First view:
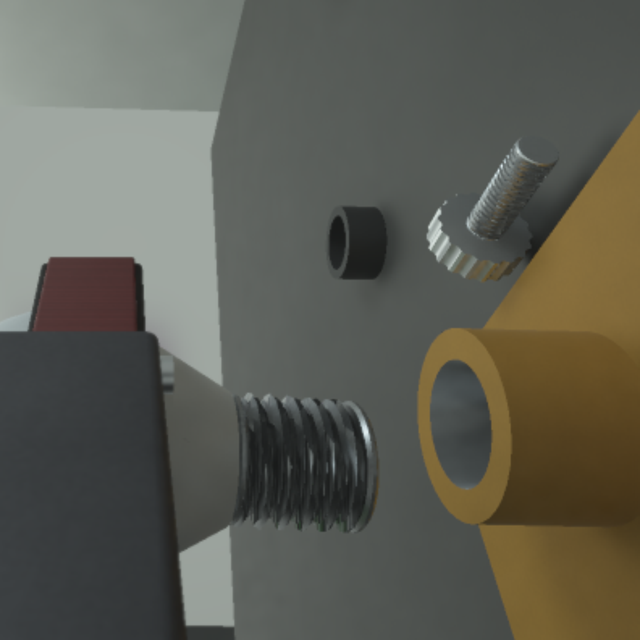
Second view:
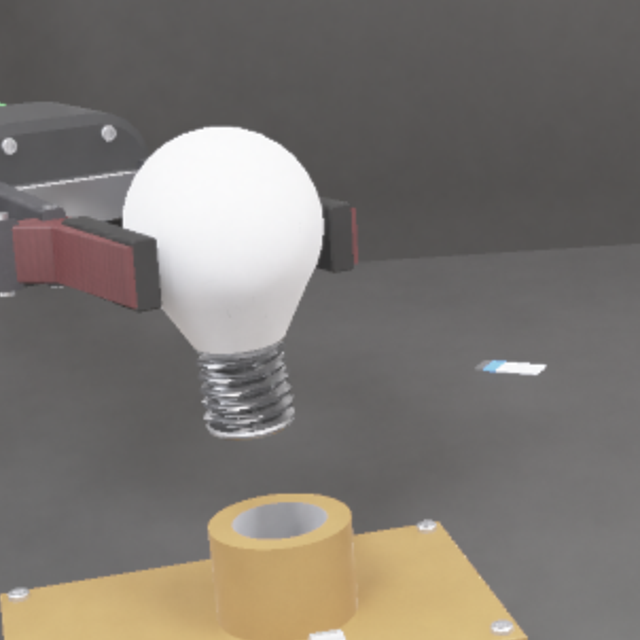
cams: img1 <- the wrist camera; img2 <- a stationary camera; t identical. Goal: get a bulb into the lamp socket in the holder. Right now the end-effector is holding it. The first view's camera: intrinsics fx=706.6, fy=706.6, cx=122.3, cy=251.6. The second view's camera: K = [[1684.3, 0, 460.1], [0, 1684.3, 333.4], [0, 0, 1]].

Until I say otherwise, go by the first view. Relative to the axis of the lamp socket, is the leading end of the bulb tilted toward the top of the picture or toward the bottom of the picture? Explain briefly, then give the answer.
Leading end at [355, 465]
30 mm back along its center line: [205, 456]
If it were straight, that would be at [204, 462]
The difference has a component of 6.0 px toward the top of the picture
At about 5.27 px/mm, that's 6.0 / 5.27 = 1.1 mm
Its back end leans asin(1.1 / 30) = 2° that way, so its leading end points toward the bottom of the picture
So: down
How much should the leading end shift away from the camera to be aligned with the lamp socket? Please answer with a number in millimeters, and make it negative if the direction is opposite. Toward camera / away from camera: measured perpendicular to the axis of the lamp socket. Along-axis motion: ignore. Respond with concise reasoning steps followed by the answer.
The first view: leading end at [355, 465], lamp socket at [458, 423]
The second view: leading end at [251, 424], lamp socket at [279, 520]
Let g be the gap along the axis, d the offset away from the first view's camera, and s the offset downward in the first view
s ≈ 8.9 mm
In the first view it looks 19.2 mm out along the axis: 0.9 g + 0.44 d - 0.01 s = 19.2
In the second view it looks -5.7 mm across the axis (right is positive): 0.95 d + 0.3 s = -5.7
Solving: g = 25.7 mm, d = -8.8 mm
So: 8.8
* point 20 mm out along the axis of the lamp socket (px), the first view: [365, 420]
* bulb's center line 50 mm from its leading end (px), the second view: [227, 256]
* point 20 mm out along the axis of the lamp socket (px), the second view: [273, 454]
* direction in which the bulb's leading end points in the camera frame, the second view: [0.09, 0.95, 0.31]
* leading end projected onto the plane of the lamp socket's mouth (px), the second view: [258, 507]
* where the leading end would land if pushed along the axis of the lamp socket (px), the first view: [483, 468]
